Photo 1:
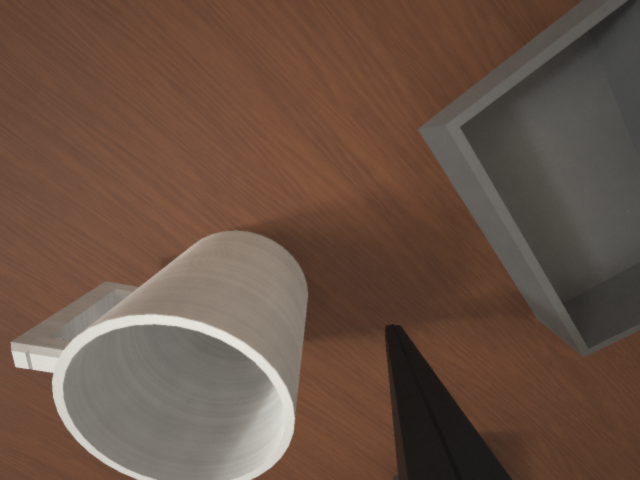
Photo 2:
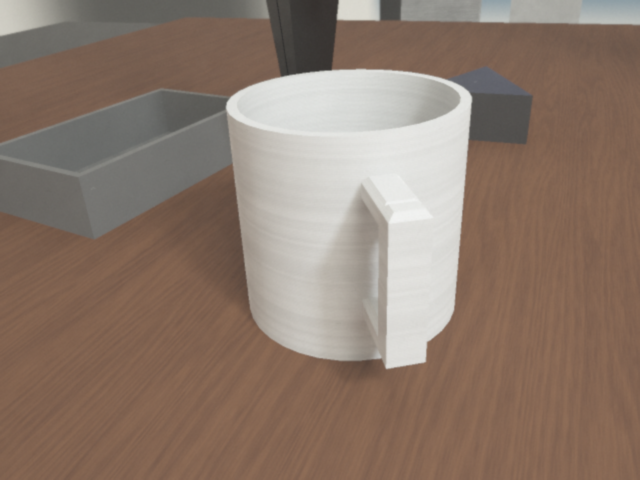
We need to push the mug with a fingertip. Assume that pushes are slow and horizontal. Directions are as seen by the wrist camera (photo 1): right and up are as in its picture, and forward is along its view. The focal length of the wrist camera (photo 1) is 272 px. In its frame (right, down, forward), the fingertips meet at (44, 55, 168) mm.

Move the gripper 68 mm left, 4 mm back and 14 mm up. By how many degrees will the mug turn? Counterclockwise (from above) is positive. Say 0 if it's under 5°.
0
